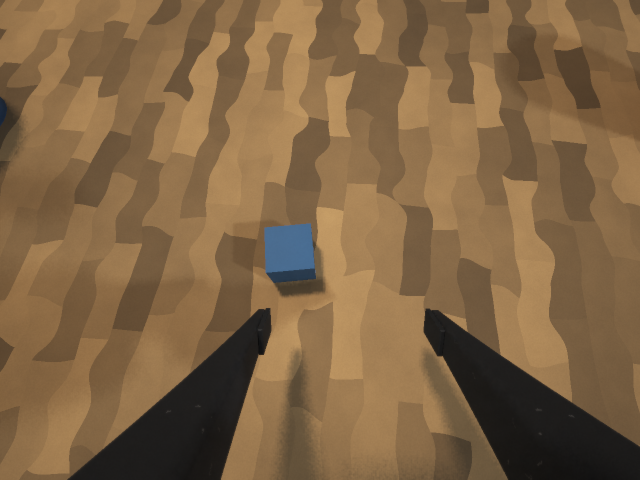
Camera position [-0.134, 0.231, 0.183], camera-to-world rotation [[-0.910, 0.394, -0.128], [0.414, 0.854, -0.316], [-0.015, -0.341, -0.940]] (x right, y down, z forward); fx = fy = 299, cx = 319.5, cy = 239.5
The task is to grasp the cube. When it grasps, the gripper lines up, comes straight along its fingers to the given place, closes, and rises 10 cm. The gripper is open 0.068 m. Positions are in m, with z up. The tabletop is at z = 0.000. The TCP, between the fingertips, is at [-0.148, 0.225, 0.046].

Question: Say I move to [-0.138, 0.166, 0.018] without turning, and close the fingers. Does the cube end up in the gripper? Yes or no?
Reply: Yes

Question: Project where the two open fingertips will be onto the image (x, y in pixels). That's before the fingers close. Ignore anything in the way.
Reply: [228, 237] and [343, 237]

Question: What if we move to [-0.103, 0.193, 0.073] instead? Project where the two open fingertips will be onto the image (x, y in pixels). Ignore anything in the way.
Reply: [118, 284] and [297, 285]

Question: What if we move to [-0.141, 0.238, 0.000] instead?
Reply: [282, 353] and [401, 354]

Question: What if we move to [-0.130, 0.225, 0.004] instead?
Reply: [254, 339] and [373, 339]

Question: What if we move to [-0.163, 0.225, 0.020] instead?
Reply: [306, 311] and [433, 311]
